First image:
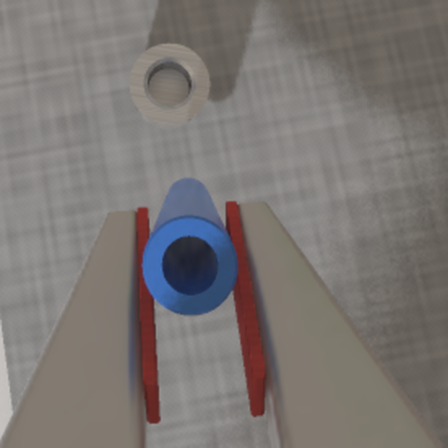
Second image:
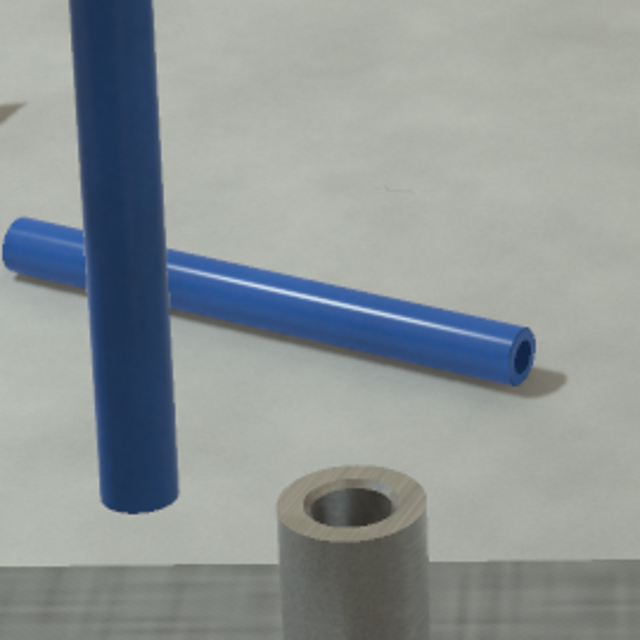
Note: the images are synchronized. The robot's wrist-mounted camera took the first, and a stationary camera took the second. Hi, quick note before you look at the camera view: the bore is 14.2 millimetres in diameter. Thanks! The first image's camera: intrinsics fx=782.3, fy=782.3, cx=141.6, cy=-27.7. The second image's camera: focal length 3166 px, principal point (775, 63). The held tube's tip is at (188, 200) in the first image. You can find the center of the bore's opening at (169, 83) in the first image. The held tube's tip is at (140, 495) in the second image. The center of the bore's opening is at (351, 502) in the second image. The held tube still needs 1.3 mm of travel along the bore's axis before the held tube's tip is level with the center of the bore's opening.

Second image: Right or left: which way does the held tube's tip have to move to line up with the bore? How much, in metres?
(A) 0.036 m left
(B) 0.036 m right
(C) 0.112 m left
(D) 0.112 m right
B

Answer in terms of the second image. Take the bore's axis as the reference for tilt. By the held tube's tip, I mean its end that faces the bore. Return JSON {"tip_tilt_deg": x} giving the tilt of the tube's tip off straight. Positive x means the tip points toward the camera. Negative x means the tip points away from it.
{"tip_tilt_deg": 2}

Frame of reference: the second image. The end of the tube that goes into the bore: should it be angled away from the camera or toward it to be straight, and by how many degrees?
Away from the camera, 2°

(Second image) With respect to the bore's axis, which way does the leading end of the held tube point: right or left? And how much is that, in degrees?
0°

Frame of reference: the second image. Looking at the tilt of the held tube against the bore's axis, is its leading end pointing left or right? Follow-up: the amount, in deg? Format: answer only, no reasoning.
0°
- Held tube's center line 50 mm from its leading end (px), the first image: (188, 213)
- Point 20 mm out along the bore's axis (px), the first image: (170, 77)
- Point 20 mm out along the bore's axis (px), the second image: (347, 400)
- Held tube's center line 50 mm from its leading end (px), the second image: (124, 229)
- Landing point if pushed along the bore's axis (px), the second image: (140, 501)
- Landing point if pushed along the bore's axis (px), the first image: (188, 199)

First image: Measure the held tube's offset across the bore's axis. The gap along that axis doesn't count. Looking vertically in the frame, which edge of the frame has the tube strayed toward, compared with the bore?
The bottom edge
